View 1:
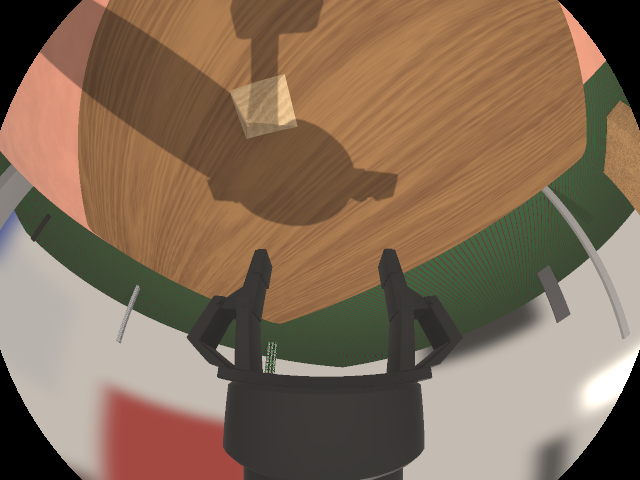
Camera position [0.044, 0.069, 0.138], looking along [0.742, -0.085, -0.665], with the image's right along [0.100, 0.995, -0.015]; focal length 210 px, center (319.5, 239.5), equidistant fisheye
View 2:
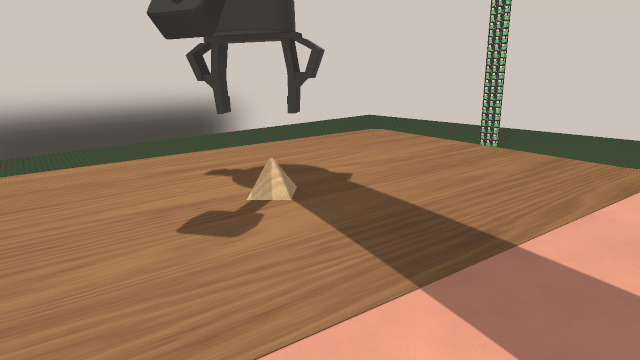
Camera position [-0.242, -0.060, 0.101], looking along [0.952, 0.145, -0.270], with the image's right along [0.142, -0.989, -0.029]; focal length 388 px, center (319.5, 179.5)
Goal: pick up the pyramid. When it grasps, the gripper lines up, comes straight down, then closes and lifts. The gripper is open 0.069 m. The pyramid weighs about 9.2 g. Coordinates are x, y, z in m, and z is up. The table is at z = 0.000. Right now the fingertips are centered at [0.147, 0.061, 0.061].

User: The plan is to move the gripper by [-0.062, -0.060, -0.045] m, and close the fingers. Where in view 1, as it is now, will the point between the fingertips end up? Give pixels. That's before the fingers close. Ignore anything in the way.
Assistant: [223, 146]

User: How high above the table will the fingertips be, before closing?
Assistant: 0.016 m

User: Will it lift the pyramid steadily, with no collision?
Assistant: No.

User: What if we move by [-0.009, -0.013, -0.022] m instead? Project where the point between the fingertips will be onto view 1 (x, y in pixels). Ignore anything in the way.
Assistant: [303, 224]
